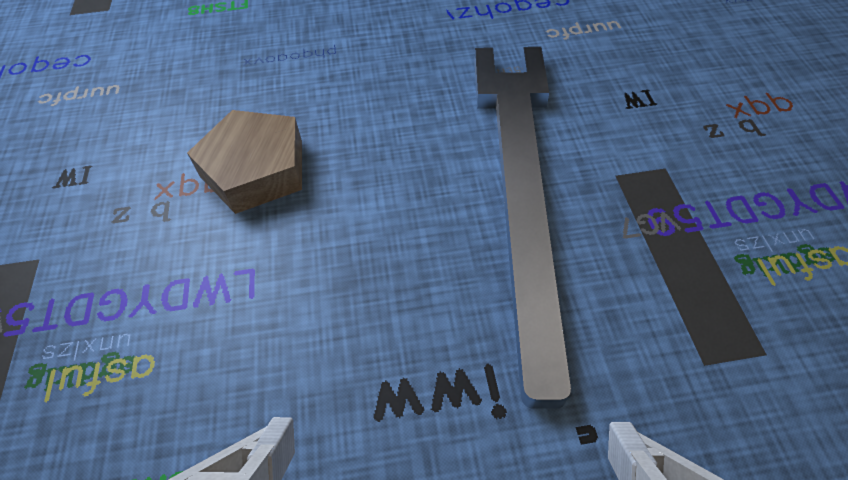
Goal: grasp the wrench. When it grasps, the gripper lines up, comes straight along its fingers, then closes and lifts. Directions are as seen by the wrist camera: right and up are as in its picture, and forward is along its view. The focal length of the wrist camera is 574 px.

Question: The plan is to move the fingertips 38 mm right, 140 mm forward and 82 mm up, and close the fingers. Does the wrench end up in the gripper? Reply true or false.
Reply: true

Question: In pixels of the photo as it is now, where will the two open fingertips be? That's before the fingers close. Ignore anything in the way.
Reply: (440, 163) and (593, 162)
